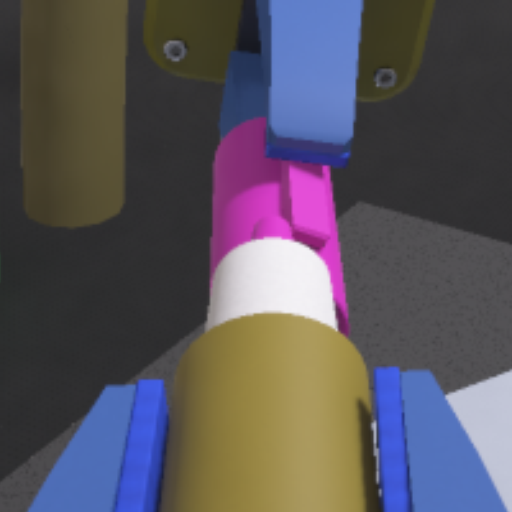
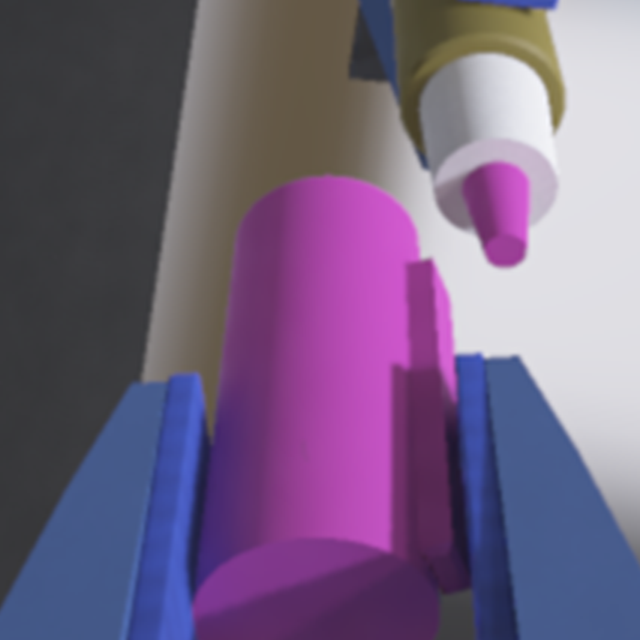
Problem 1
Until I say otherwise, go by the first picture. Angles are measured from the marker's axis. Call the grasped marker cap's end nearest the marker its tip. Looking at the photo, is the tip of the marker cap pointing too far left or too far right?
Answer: It's pointing too far right.

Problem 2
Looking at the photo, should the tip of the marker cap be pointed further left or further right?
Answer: It should be pointed further left.

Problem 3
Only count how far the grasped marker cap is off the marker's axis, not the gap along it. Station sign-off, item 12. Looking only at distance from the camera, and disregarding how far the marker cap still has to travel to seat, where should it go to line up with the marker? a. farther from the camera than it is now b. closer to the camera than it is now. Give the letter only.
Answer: b

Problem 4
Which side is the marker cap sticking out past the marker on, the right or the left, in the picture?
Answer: right

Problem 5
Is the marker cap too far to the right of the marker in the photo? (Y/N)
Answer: Y
